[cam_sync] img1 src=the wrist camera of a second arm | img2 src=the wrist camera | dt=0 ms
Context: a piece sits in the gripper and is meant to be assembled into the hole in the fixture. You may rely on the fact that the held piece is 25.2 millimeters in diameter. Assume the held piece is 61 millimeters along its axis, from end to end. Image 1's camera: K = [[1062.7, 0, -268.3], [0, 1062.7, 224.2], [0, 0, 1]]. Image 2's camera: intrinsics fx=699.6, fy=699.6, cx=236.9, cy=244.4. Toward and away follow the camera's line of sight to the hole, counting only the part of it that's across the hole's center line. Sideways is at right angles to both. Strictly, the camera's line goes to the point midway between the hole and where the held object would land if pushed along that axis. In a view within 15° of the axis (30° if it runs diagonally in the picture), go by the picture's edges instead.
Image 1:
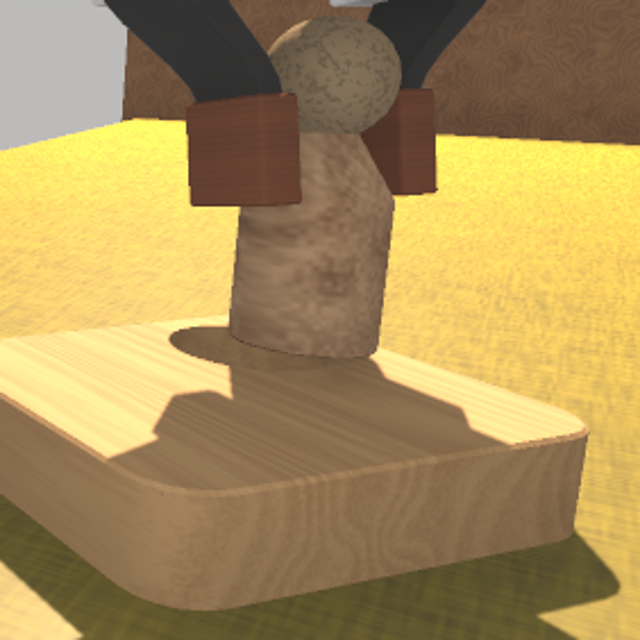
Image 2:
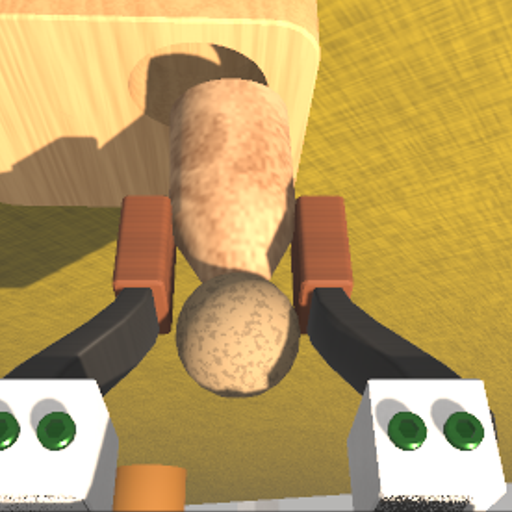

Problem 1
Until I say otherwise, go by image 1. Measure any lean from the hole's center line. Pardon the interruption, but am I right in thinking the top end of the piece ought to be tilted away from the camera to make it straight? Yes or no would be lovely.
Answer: No
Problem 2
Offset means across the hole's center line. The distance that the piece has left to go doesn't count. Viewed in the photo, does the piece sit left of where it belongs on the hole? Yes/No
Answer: No
